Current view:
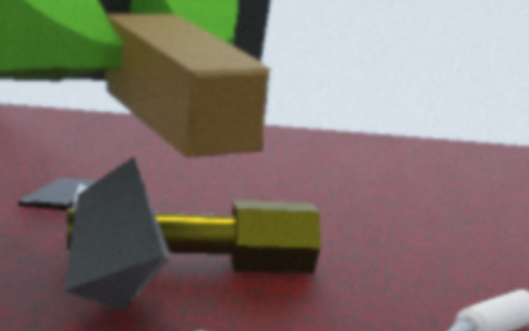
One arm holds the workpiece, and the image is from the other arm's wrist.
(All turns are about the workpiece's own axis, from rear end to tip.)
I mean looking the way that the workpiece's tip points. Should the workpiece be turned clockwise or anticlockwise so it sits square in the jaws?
anticlockwise
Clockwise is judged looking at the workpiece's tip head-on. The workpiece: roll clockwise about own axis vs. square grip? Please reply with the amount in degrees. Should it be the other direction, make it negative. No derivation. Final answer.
-3.8
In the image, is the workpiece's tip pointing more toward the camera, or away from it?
toward
